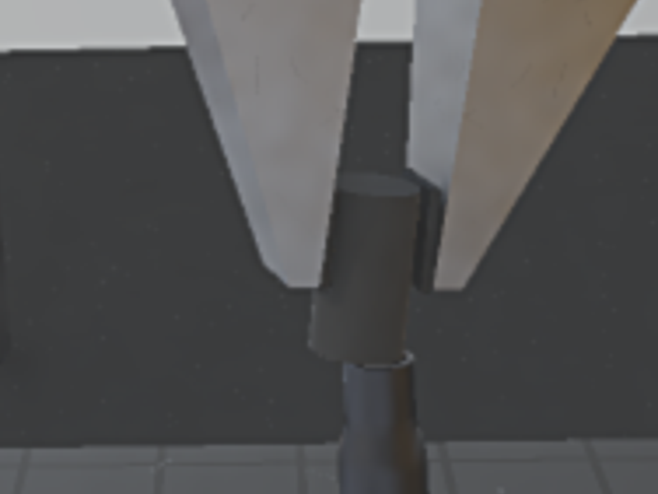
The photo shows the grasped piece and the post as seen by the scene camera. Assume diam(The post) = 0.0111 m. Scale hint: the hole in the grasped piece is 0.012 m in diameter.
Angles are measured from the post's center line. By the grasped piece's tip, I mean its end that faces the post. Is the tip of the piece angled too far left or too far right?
Too far left
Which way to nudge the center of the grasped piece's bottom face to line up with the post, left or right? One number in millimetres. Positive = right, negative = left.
3.4
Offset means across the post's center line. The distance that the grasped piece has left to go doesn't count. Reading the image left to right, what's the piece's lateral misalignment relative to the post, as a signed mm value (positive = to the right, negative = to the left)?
-3.4 mm
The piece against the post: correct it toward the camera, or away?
away
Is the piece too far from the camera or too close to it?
Too close to the camera, by 7.2 mm.
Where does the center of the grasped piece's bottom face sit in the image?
[355, 351]
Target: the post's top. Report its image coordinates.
[378, 356]
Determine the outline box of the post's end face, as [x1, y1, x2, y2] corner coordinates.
[342, 345, 413, 368]
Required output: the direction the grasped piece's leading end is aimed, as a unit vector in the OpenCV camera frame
[-0.04, 0.98, 0.20]
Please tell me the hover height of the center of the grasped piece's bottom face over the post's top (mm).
3.4 mm
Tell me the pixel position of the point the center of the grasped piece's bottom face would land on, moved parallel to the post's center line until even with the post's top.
[356, 372]
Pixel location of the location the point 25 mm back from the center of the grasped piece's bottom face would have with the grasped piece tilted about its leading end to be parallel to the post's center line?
[348, 199]
